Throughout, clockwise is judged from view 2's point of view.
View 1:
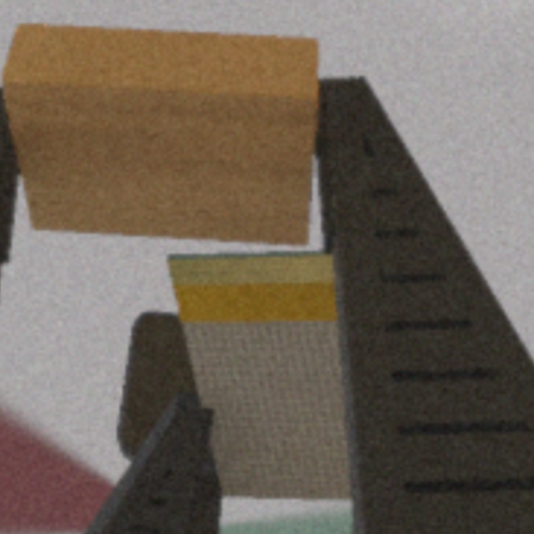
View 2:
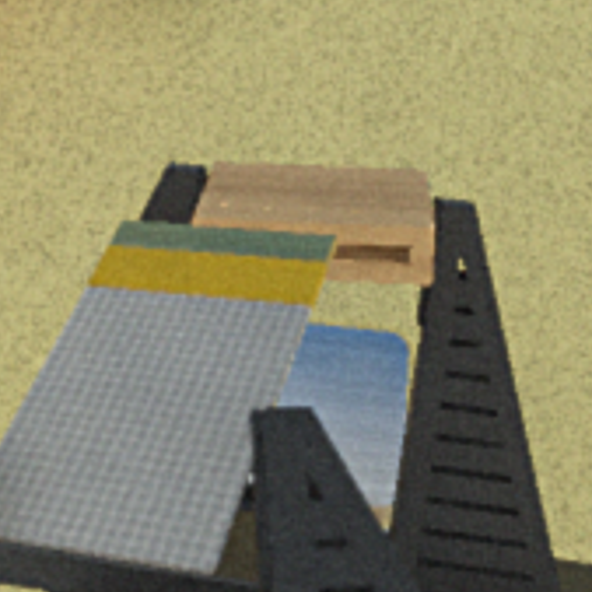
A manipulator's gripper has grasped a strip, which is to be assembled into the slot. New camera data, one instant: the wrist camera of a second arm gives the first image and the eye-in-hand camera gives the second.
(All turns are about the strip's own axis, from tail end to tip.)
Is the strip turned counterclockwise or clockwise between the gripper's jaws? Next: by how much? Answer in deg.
counterclockwise, 10°
